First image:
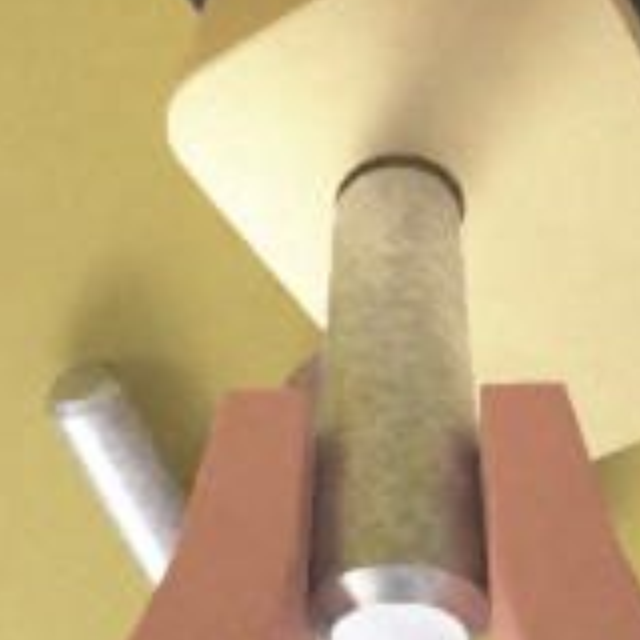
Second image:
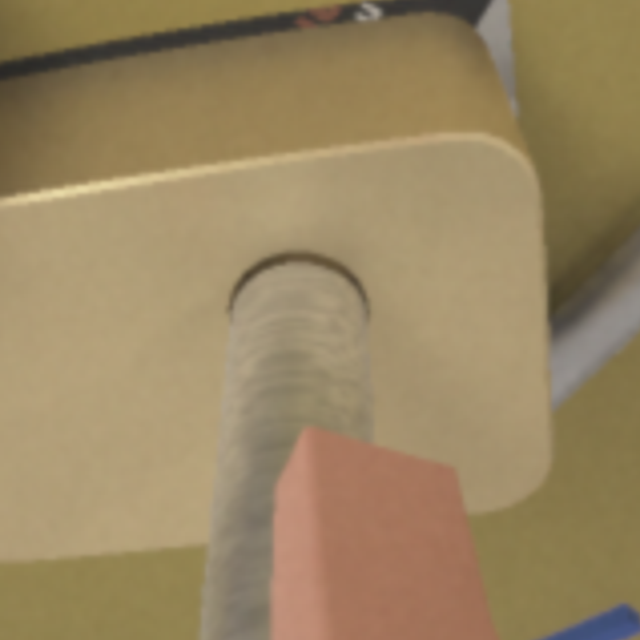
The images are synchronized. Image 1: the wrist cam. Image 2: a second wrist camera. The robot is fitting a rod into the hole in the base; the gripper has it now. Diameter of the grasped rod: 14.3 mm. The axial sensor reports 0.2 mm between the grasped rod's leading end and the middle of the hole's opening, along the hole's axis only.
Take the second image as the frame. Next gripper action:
It's lined up and straight, so push it straight in.
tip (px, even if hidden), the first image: x=396, y=210
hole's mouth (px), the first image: x=399, y=209
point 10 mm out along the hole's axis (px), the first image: x=399, y=262
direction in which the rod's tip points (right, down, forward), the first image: [-0.03, -0.59, 0.81]
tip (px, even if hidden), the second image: x=299, y=311
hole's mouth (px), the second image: x=298, y=312
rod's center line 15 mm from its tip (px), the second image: x=297, y=397
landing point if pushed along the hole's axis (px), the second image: x=299, y=310
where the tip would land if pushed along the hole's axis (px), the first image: x=396, y=209
